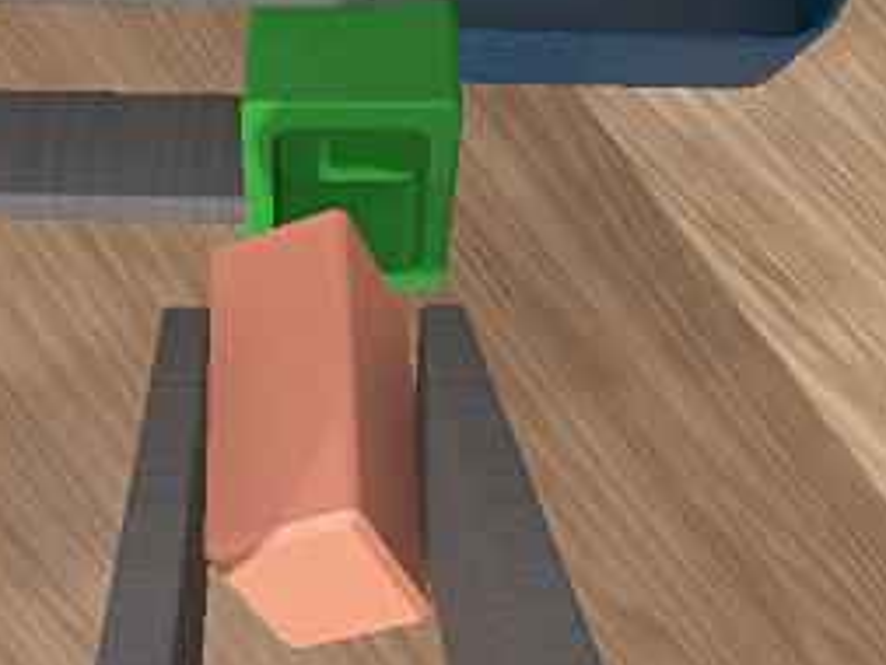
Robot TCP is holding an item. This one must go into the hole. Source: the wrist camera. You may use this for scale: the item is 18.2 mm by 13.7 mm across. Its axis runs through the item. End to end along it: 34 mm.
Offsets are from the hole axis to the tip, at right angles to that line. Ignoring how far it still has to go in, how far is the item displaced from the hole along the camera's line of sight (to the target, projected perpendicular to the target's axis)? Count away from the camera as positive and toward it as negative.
-3 mm
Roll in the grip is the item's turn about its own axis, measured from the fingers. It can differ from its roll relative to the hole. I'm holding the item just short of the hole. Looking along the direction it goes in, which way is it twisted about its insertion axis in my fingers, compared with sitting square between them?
Counterclockwise
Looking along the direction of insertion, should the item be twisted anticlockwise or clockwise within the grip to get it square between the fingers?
clockwise
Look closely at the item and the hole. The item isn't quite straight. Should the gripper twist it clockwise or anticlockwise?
clockwise
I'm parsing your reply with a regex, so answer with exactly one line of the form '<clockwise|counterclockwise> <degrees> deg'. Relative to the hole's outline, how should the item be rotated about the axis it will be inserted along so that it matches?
clockwise 23.0 deg
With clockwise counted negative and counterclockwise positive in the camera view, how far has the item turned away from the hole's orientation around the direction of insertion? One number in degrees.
+23.0°
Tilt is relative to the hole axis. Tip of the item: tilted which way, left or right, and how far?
2.3° to the left
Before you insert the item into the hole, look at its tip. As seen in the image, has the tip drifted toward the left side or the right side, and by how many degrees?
The left side, 2.3 degrees
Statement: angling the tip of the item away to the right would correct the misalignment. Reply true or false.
true
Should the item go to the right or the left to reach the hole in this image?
The right
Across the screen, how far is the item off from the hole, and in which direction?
4 mm to the left
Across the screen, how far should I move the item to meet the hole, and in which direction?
4 mm to the right
